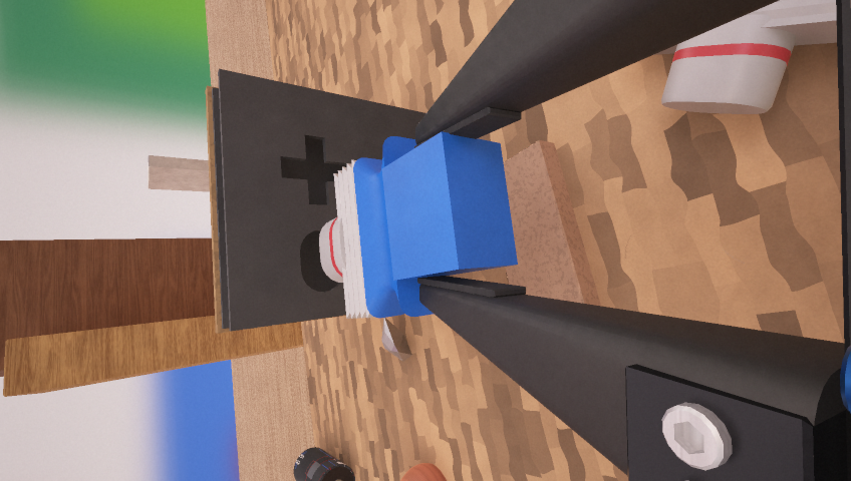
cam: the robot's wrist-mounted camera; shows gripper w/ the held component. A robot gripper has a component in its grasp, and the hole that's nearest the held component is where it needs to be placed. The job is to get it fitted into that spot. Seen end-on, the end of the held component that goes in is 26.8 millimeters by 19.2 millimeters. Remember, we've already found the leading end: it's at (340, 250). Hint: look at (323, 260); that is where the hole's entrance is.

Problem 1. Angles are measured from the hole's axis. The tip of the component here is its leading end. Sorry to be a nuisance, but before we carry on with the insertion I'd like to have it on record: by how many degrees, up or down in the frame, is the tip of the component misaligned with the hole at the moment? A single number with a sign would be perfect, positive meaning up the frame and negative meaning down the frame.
-2°
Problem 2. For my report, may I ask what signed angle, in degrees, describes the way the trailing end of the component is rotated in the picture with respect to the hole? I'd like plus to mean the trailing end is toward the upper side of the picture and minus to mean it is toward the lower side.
+2°
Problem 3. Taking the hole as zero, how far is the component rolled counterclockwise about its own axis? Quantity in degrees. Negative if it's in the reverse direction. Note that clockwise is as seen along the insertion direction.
0
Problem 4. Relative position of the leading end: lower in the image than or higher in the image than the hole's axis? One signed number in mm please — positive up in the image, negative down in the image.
2.2
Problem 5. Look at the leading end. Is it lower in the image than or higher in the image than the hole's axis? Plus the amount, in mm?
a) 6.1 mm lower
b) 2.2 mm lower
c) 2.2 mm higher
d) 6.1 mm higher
c
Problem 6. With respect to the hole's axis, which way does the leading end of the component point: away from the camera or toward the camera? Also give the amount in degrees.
1° toward
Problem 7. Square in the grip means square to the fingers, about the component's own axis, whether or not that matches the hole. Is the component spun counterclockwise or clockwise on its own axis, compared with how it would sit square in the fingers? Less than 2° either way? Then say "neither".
neither
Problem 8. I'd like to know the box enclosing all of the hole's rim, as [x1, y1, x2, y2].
[300, 230, 345, 291]
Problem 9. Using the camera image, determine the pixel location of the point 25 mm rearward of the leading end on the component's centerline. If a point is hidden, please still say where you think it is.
(369, 240)
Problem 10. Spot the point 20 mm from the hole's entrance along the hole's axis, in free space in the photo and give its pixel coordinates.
(341, 256)
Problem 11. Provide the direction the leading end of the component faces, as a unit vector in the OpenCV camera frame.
[-0.60, 0.17, 0.79]
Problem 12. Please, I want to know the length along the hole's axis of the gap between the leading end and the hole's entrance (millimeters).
20.2
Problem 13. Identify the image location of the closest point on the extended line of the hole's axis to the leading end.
(341, 256)
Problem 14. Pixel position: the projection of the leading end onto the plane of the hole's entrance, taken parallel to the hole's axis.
(322, 255)
